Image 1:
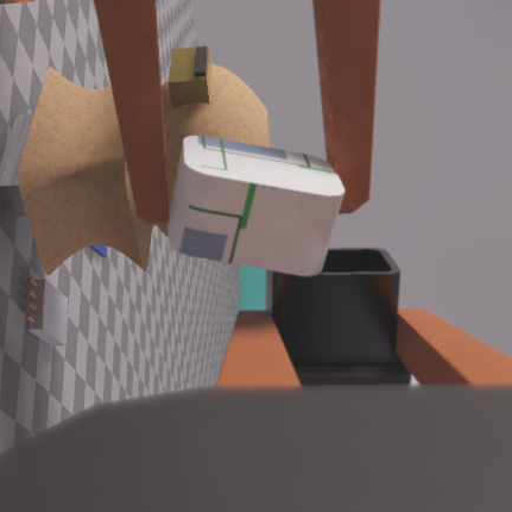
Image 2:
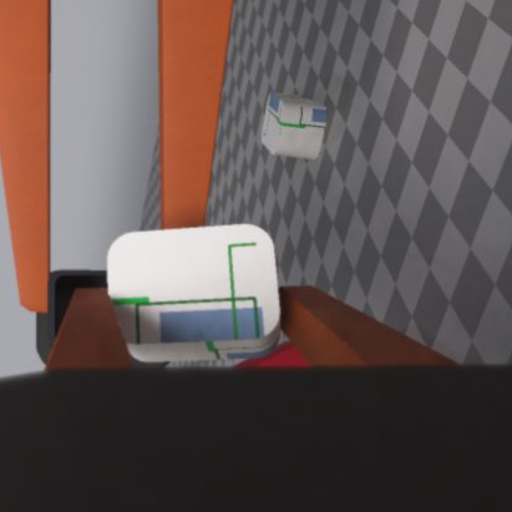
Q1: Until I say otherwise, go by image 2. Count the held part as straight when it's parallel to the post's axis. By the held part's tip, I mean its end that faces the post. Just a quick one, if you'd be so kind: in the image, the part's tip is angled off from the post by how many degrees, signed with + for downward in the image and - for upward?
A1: +7.9°

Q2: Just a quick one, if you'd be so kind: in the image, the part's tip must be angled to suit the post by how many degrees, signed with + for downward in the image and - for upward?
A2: -7.9°

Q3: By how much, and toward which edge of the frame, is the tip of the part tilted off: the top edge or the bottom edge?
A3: 7.9° toward the bottom edge

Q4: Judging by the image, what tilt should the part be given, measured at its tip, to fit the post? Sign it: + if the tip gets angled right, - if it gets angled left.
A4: -11.5°

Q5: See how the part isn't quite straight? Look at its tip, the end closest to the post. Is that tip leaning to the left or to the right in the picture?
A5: Right

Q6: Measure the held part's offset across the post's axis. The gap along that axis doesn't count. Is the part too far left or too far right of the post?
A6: right
